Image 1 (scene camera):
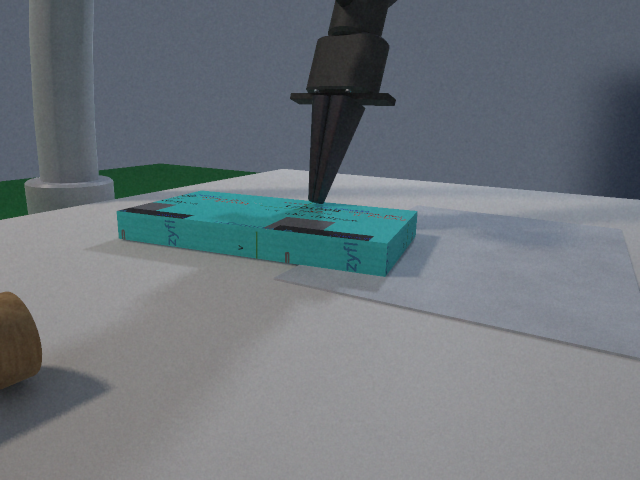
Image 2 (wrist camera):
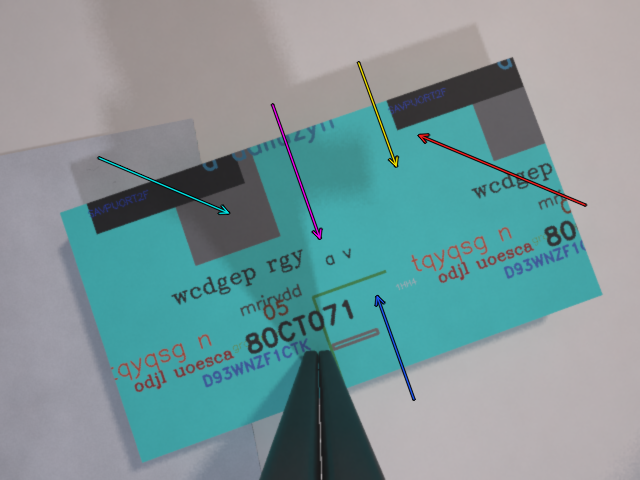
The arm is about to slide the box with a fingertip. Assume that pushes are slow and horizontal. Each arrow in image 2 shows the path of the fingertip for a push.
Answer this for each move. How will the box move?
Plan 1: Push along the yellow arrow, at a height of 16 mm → It slides, and turns clockwise by about 15° (seen from above).
